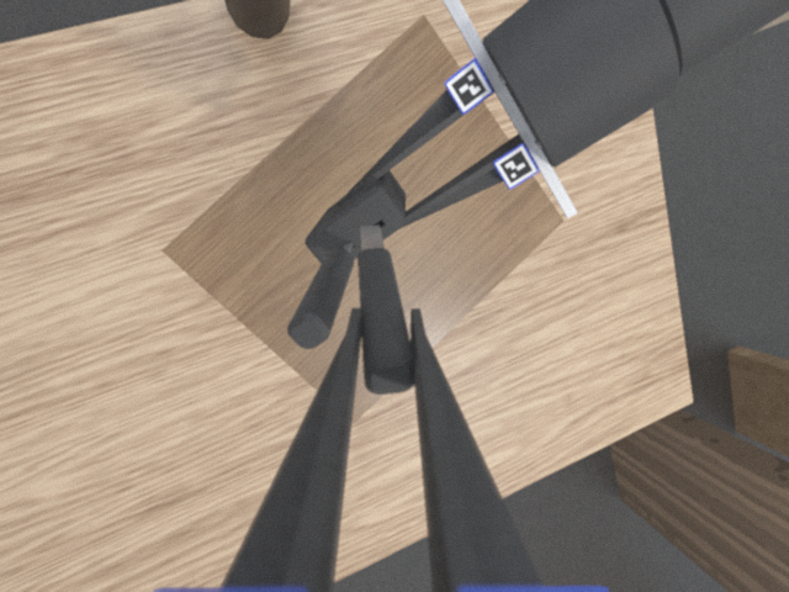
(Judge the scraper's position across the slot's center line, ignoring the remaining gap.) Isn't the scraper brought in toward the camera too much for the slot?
Yes
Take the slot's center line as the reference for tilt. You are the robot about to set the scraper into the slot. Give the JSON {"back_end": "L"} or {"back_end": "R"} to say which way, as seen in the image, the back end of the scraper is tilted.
{"back_end": "R"}
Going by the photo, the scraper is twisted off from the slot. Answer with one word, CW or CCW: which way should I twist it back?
CCW
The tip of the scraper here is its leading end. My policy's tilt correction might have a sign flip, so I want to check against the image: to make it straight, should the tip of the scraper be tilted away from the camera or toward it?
The tip should be tilted away from the camera.
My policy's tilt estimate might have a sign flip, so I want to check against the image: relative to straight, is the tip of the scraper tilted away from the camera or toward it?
The tip is tilted toward the camera.
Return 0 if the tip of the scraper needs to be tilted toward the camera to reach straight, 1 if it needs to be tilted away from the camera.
1
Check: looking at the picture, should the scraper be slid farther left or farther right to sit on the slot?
Farther right
